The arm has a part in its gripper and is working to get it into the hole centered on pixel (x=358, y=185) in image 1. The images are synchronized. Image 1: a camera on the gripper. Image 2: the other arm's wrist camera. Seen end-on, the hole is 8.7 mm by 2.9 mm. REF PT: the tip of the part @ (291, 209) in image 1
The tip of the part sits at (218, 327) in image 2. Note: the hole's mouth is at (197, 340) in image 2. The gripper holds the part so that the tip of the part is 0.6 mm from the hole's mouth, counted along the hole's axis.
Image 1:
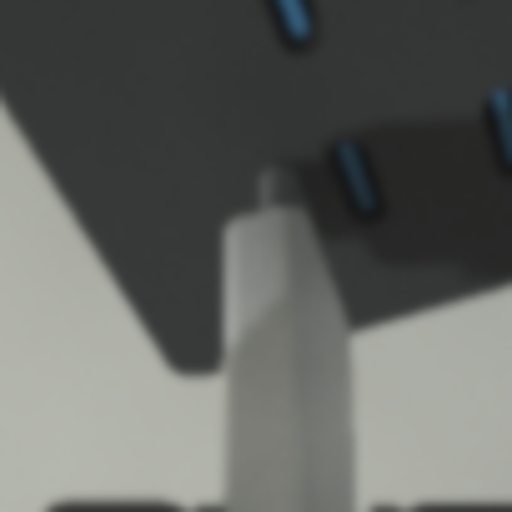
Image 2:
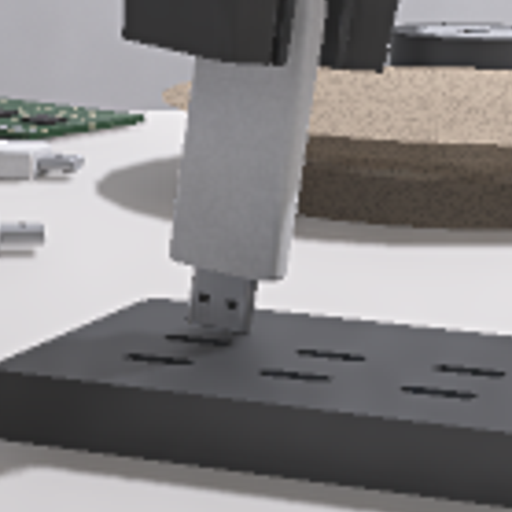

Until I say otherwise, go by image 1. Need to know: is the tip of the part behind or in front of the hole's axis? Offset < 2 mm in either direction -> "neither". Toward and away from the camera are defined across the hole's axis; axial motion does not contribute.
neither

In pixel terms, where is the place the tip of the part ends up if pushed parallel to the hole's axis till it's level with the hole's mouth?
(290, 202)

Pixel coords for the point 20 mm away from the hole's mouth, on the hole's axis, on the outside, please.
(398, 419)

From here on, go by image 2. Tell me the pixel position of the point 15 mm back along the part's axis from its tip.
(236, 202)

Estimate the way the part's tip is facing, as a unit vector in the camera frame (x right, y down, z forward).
[-0.16, 0.94, 0.31]

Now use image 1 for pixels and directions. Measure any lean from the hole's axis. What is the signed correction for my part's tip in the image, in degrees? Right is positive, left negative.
-5.5°

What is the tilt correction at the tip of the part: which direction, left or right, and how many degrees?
Left, 5.5°

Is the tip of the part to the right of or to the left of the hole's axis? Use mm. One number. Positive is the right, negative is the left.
-5

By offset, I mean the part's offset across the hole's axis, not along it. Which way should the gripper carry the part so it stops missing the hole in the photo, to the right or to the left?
It should carry it to the right.

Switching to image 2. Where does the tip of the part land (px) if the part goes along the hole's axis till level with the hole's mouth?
(218, 332)

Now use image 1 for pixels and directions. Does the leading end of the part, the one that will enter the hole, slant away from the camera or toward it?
away

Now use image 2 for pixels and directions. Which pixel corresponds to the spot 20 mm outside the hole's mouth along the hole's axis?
(198, 169)

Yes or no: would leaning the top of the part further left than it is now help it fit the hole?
yes

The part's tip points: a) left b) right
a
